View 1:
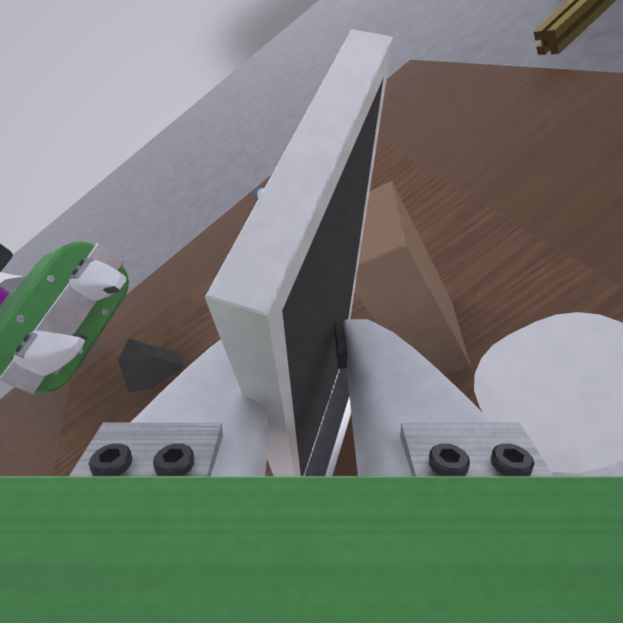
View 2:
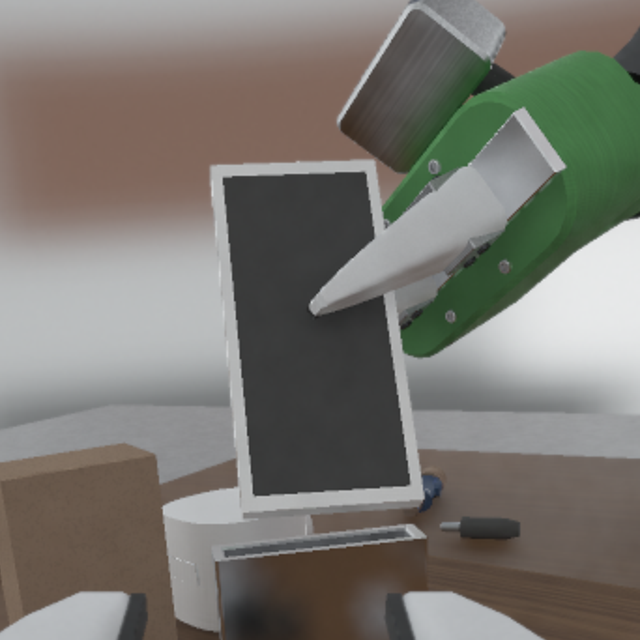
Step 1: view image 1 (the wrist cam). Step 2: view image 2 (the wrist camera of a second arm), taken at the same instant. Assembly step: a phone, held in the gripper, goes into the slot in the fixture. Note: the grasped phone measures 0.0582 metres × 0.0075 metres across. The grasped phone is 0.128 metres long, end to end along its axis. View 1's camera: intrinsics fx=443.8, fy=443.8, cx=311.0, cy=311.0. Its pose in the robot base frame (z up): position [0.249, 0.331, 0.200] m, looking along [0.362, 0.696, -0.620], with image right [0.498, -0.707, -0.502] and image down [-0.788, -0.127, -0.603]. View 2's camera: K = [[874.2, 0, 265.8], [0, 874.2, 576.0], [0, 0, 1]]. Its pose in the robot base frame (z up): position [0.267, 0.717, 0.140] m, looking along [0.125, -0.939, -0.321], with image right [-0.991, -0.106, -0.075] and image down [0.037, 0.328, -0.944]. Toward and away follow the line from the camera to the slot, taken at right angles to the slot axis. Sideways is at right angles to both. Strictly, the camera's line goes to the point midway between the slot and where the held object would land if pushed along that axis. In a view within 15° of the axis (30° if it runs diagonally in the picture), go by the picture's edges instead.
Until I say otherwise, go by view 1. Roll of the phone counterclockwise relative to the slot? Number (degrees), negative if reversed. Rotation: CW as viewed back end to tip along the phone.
-1
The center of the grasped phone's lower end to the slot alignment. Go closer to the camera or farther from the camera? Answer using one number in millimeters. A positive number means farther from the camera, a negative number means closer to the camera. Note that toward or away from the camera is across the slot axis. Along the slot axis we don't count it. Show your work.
View 1: tip at [314, 416], slot at [331, 415]
View 2: tip at [333, 509], slot at [317, 541]
Let g be the gap along the axis, d the offset away from view 1's camera, and s the offset downward in view 1
s ≈ 4.9 mm
In view 1 it looks 4.6 mm out along the axis: 0.65 g + 0.76 d - 0.02 s = 4.6
In view 2 it looks 9.9 mm out along the axis: 0.96 g - 0.27 d - 0.1 s = 9.9
Solving: g = 10.1 mm, d = -2.5 mm
Final answer: 2.5
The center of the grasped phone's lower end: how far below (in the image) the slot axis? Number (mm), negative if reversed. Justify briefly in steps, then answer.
Tip at [314, 416], slot at [331, 415]
Gap along the axis ≈ 10.2 mm
Pushed straight in, it lands at [326, 427]
Its miss has a component of 12.3 px down in the image
Scale that way ≈ 2.49 px/mm
Offset = 12.3 / 2.49 = 4.9 mm
Final answer: 4.9
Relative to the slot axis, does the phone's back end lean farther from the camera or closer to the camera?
Closer
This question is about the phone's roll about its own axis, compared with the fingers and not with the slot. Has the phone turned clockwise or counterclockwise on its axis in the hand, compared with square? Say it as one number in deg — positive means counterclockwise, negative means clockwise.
-19
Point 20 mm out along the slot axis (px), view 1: [306, 391]
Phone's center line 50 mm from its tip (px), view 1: [315, 363]
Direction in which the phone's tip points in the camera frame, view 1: [0.00, 0.51, 0.86]
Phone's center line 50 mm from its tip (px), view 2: [316, 368]
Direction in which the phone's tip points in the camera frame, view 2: [0.10, 0.97, -0.24]
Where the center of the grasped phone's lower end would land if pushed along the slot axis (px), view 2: [334, 540]
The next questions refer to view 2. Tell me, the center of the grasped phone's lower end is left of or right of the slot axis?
Right
